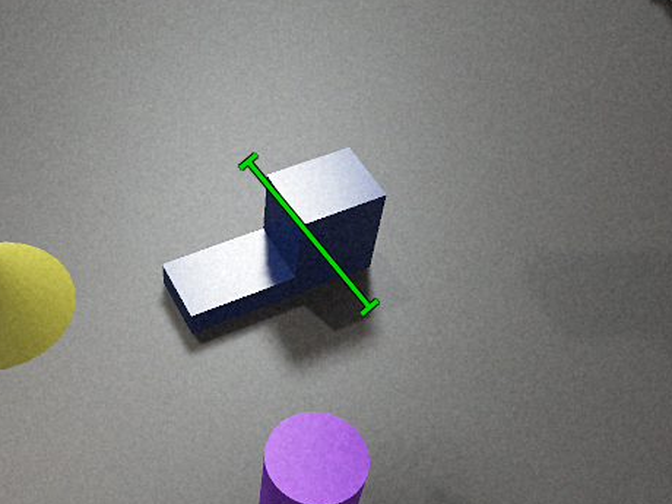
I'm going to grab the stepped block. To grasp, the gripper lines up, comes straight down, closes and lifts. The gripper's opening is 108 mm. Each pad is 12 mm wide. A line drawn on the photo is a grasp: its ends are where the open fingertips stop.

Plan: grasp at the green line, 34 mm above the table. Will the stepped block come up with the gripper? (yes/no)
yes
